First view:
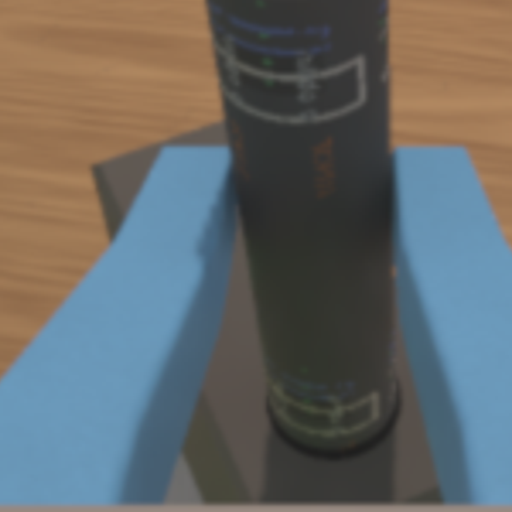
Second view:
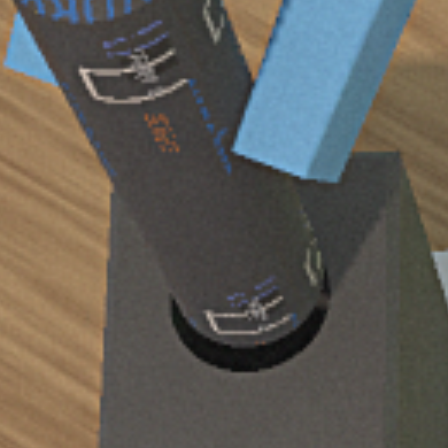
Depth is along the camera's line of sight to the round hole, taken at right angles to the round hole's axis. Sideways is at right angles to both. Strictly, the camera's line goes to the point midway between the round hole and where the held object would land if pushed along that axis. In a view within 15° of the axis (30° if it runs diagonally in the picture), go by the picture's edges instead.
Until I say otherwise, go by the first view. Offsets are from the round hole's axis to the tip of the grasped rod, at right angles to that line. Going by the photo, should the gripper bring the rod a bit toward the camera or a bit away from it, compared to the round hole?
A bit away from the camera, 1 mm.
